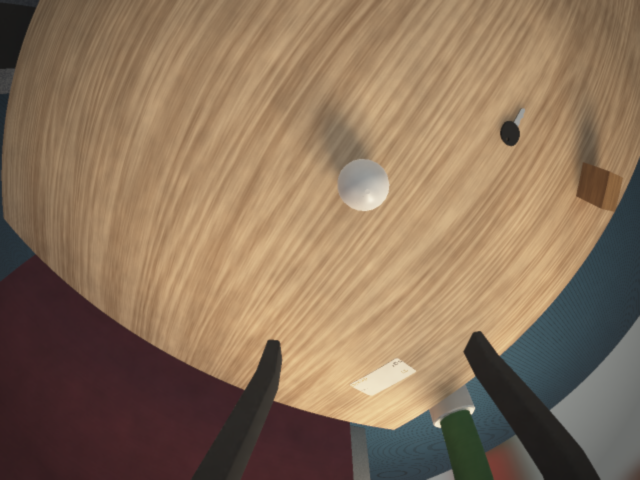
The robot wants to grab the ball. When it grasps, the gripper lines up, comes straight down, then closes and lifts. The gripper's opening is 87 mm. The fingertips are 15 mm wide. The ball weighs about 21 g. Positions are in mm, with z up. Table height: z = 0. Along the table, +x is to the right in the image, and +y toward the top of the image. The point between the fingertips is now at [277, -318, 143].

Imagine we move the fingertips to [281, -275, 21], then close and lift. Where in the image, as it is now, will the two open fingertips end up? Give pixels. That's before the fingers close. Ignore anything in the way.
[303, 182] and [413, 186]

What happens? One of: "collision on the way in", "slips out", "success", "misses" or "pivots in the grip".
success
